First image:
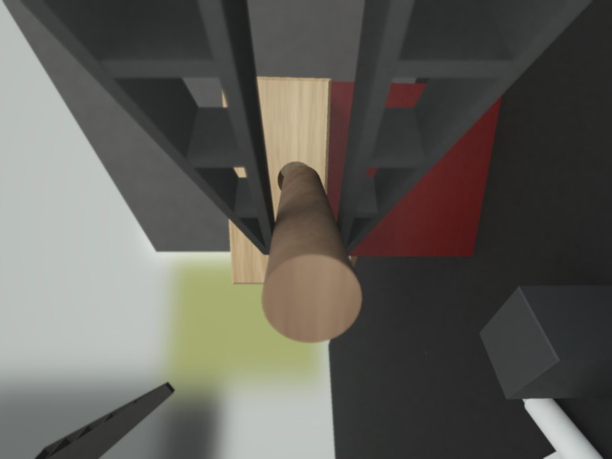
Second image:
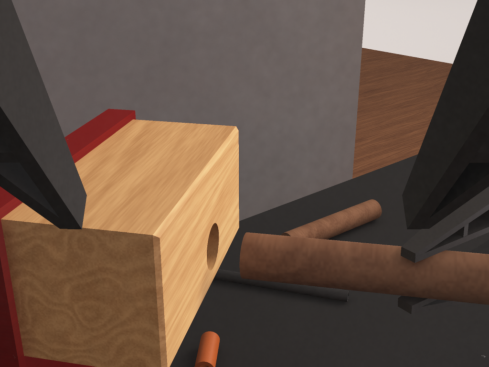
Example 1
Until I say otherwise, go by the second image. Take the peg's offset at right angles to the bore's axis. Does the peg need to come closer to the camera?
Yes.
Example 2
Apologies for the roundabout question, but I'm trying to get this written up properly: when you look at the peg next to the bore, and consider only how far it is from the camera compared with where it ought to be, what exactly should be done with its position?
Move it closer to the camera
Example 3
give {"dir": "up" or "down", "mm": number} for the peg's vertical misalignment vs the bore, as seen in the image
{"dir": "down", "mm": 1.8}
